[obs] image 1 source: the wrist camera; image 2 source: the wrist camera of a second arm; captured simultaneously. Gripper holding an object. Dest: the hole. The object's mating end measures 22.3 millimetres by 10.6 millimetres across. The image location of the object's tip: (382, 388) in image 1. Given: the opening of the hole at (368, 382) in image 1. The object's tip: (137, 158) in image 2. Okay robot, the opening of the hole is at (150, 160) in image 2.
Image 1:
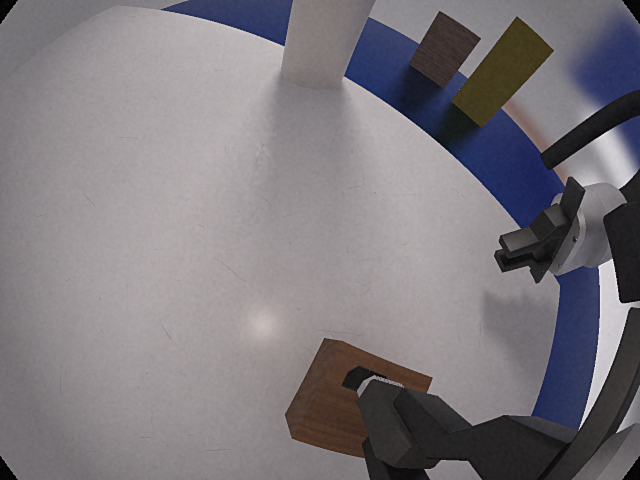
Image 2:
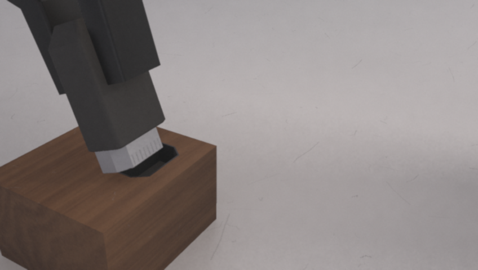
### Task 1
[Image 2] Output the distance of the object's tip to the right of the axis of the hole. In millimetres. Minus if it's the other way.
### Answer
-4.4
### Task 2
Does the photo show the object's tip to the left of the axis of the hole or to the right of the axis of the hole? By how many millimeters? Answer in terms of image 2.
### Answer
left, 4.4 mm
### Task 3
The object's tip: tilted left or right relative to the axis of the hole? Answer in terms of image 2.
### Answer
right
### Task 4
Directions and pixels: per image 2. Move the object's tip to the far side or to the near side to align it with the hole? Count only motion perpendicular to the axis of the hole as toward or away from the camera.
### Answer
far side
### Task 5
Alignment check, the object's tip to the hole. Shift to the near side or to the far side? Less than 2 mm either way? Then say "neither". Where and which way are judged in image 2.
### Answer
far side
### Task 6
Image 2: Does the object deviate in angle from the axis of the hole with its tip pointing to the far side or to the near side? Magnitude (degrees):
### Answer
near side, 14.9°
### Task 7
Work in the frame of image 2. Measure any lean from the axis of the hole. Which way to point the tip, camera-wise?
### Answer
Away from the camera.
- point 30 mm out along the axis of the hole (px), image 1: (401, 396)
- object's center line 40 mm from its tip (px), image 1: (414, 444)
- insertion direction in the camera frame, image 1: [-0.23, 0.34, 0.91]
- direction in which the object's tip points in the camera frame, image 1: [-0.05, 0.04, 1.00]
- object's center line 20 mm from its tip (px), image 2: (116, 102)
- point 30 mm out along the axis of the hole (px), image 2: (145, 79)
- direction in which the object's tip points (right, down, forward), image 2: [0.28, 0.92, 0.28]
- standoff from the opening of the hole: 4.0 mm
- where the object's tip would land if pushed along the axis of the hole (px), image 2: (138, 168)
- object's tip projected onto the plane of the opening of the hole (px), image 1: (378, 386)
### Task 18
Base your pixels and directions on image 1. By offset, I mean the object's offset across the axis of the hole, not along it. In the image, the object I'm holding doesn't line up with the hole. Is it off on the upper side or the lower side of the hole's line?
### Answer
lower
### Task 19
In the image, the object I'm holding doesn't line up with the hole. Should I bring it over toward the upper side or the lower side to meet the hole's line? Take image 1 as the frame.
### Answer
upper
